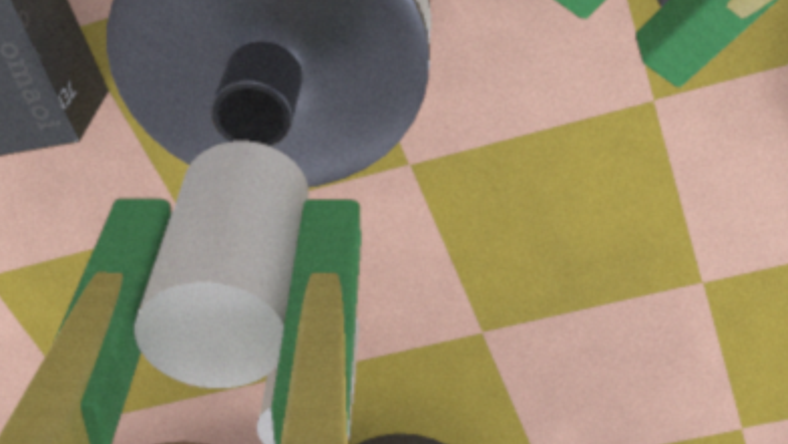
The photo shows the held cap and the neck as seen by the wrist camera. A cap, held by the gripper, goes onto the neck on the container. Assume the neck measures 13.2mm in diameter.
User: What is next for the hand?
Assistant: Shift the cap 0.0026 m to the left and 0.0074 m toward the viewer. Then slide it straight on.

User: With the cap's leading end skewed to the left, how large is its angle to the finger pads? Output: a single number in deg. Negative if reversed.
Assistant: 0

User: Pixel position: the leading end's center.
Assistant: (246, 190)

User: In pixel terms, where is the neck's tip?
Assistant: (251, 116)

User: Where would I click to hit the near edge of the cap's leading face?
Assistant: (261, 143)

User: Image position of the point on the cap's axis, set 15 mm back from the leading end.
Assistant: (229, 260)

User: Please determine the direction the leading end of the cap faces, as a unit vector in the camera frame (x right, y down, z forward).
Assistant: [0.00, -0.48, 0.88]

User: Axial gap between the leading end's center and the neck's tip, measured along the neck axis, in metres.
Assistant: 0.0086 m

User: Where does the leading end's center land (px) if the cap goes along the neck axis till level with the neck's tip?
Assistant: (256, 156)

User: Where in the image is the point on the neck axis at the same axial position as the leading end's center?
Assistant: (240, 149)
